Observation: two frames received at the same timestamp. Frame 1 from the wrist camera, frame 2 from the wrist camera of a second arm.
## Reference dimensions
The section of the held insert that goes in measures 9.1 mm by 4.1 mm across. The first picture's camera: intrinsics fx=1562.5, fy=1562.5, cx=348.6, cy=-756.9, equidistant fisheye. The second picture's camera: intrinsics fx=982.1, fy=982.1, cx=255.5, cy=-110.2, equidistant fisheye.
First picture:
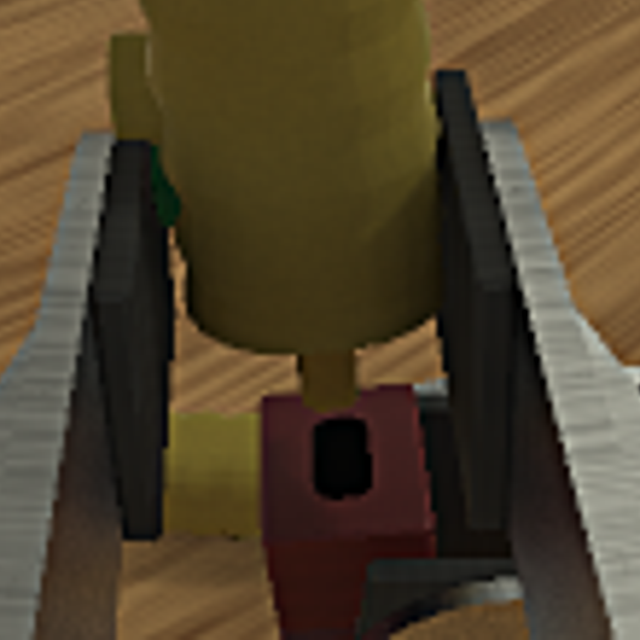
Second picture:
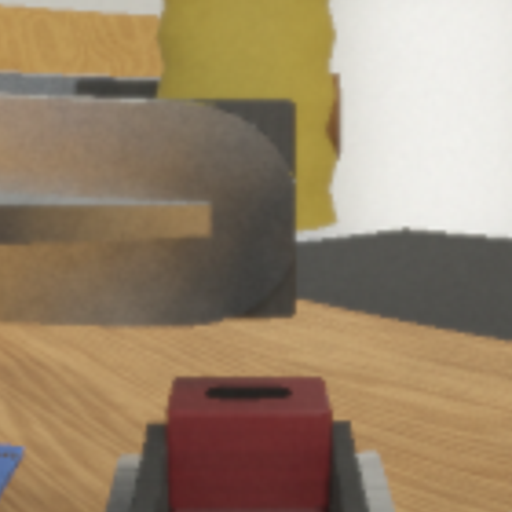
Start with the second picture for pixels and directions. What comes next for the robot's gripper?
It's lined up and straight, so push it straight in.

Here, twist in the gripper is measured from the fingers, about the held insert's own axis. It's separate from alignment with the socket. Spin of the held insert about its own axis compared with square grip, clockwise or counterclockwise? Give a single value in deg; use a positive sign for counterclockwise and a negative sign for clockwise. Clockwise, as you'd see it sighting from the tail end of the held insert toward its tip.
0

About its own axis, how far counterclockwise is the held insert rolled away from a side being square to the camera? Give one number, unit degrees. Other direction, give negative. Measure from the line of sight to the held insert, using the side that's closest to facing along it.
0
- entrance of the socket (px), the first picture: (341, 456)
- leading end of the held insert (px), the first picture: (329, 373)
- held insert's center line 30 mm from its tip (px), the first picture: (287, 37)
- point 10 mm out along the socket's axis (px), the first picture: (329, 366)
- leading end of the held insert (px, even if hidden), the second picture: (248, 313)
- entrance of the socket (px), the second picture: (248, 392)
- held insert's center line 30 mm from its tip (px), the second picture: (246, 36)
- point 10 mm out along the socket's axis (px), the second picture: (247, 307)
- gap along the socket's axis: 9.3 mm
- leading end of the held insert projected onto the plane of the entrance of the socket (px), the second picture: (248, 392)
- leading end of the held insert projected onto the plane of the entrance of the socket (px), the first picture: (340, 456)
